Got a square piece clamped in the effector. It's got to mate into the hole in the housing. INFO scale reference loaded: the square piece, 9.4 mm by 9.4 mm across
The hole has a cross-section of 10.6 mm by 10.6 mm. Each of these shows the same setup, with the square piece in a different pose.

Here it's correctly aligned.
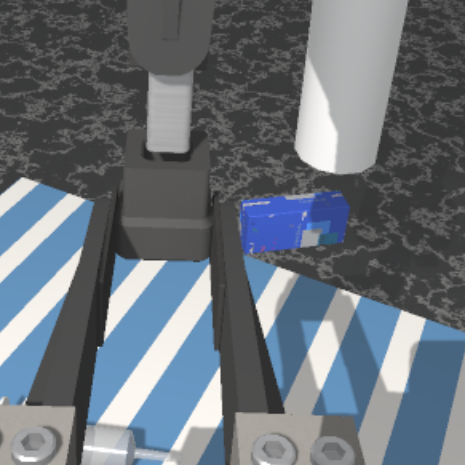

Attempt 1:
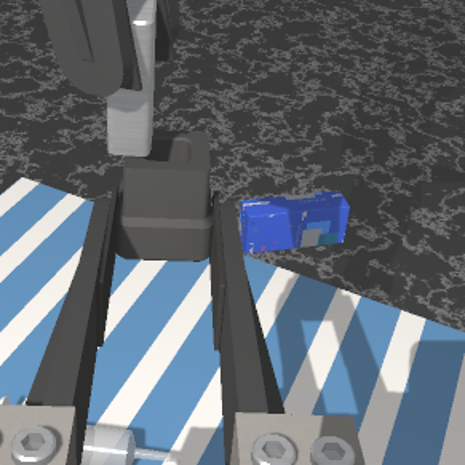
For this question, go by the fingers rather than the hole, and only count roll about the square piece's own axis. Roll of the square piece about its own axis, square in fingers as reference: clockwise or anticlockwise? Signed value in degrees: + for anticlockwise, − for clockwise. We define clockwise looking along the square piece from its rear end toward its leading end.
27.8
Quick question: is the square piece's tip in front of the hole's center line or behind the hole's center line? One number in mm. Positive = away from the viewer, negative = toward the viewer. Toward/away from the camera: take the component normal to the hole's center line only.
0
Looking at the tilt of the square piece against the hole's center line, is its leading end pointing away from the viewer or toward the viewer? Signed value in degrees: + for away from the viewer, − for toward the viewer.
16.5
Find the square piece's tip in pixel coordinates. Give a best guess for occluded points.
(130, 142)
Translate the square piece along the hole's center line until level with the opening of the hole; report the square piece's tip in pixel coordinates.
(130, 147)

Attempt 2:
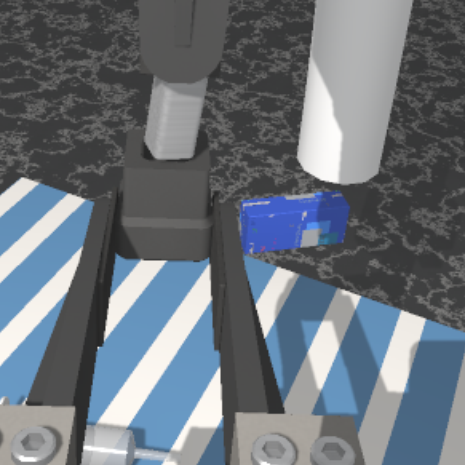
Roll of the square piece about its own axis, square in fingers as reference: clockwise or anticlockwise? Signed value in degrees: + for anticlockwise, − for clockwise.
18.9
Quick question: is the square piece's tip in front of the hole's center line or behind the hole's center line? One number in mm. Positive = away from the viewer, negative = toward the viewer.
-3
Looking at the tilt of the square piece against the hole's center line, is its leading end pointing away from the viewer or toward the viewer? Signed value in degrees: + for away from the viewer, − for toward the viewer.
1.0
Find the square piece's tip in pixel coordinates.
(168, 149)
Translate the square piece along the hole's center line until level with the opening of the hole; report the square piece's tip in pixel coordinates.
(168, 155)

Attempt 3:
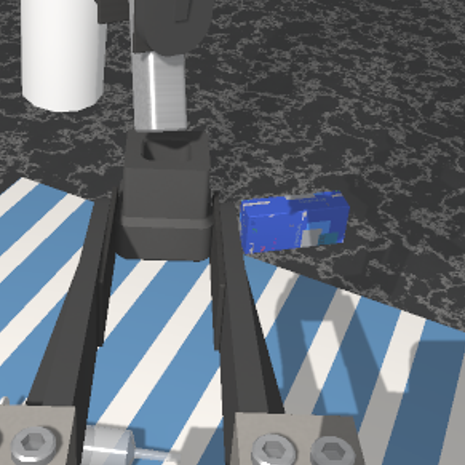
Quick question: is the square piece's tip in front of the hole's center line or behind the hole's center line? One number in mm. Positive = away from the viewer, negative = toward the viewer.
-1
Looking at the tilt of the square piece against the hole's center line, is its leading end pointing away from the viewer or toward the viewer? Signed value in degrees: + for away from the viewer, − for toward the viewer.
-25.4
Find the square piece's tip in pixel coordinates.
(160, 131)
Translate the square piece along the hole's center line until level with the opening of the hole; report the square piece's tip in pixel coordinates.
(160, 151)

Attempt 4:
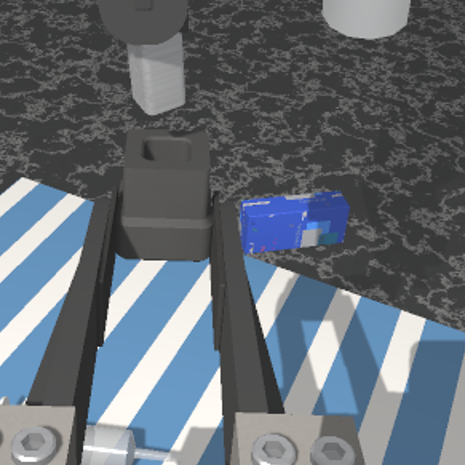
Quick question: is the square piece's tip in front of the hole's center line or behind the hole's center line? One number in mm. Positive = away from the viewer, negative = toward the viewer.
-2
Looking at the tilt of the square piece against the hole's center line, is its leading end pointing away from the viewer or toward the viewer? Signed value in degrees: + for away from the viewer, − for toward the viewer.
11.3
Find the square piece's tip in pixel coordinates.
(159, 100)
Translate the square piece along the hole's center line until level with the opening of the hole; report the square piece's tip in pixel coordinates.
(157, 151)

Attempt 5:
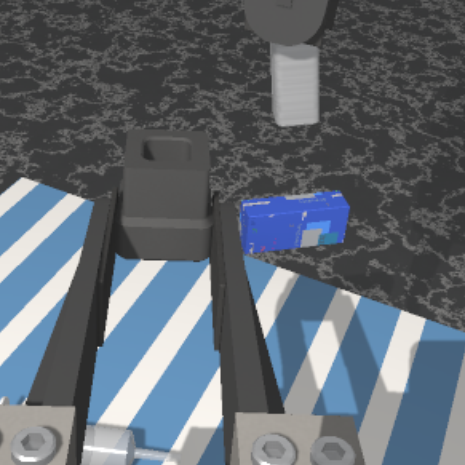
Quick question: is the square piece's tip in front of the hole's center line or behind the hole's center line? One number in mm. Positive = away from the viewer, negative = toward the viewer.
3
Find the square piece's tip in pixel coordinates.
(295, 117)
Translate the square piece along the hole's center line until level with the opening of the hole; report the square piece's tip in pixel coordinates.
(290, 153)

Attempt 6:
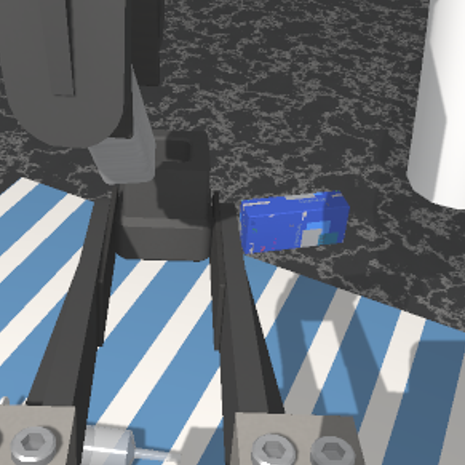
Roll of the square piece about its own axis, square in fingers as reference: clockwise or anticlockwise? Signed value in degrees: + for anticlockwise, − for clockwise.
7.5
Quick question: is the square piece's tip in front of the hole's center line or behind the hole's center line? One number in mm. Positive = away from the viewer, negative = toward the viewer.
-33
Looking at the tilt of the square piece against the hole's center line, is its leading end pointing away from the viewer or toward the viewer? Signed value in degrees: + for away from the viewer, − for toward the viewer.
32.3
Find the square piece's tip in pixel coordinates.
(129, 161)
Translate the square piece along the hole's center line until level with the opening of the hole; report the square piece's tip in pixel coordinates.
(128, 229)

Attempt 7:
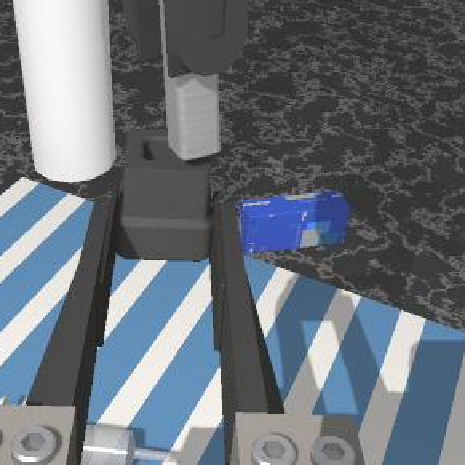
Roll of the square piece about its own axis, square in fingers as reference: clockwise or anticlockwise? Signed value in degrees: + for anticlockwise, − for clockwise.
-12.1
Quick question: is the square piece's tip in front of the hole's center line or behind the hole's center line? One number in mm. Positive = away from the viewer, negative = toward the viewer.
-6
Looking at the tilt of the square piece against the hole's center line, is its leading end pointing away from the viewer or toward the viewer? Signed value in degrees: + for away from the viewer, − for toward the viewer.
-1.5
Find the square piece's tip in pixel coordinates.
(194, 149)
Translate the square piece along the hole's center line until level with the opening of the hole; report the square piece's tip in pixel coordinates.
(193, 162)
